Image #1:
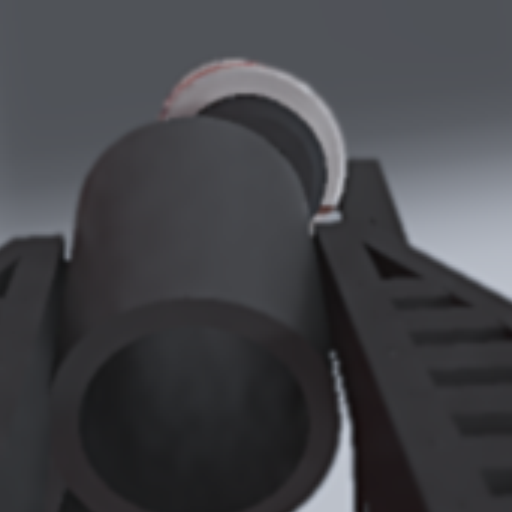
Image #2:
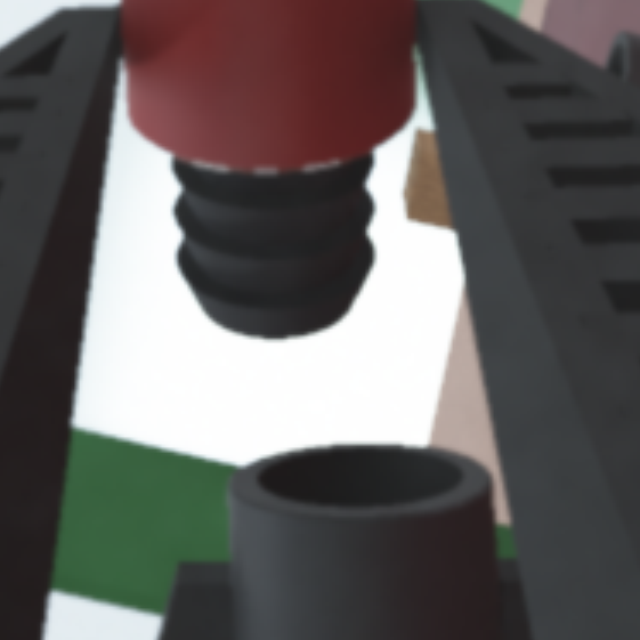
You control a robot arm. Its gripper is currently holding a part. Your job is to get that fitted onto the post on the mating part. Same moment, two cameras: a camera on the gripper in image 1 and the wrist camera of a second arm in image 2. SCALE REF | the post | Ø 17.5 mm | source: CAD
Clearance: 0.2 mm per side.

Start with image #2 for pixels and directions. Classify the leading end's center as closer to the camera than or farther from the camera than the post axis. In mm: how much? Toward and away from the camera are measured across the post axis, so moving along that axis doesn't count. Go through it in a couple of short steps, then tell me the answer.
Leading end at (359, 475), post at (277, 296)
Gap along the axis ≈ 16.0 mm
Pushed straight on, it lands at (356, 310)
Its miss has a component of 14.4 px closer to the camera
Scale that way ≈ 6.42 px/mm
Offset = 14.4 / 6.42 = 2.2 mm
Answer: Closer, 2.2 mm
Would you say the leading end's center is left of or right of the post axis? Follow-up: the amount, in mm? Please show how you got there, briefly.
Leading end at (359, 475), post at (277, 296)
Gap along the axis ≈ 16.0 mm
Pushed straight on, it lands at (356, 310)
Its miss has a component of 79.5 px right
Scale that way ≈ 11.75 px/mm
Offset = 79.5 / 11.75 = 6.8 mm
Answer: Right, 6.8 mm
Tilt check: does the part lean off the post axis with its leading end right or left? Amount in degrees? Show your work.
Leading end at (359, 475)
10 mm back along its center line: (365, 597)
If it were straight, that would be at (361, 574)
The difference has a component of 2.5 px right
At about 11.52 px/mm, that's 2.5 / 11.52 = 0.2 mm
Its rear end leans asin(0.2 / 10) = 1° that way, so its leading end points left
Answer: Left, 1 degree
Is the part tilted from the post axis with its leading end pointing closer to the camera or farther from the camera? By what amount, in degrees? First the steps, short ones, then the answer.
Leading end at (359, 475)
10 mm back along its center line: (365, 597)
If it were straight, that would be at (361, 574)
The difference has a component of 29.9 px closer to the camera
At about 8.27 px/mm, that's 29.9 / 8.27 = 3.6 mm
Its rear end leans asin(3.6 / 10) = 21° that way, so its leading end points farther from the camera
Answer: Farther, 21 degrees
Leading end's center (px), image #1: (191, 220)
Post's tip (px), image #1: (251, 177)
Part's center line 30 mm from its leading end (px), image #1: (193, 401)
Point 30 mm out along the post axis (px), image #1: (264, 209)
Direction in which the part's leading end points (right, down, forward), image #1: [0.04, -0.36, 0.93]
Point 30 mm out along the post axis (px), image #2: (285, 595)
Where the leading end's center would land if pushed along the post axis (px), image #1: (191, 202)
